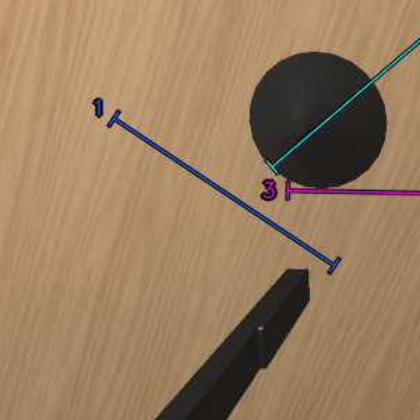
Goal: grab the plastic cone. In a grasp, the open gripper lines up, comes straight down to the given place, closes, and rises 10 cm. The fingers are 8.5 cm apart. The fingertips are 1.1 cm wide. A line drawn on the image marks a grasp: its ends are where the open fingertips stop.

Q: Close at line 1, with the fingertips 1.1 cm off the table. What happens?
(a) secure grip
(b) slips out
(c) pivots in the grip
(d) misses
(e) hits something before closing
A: d
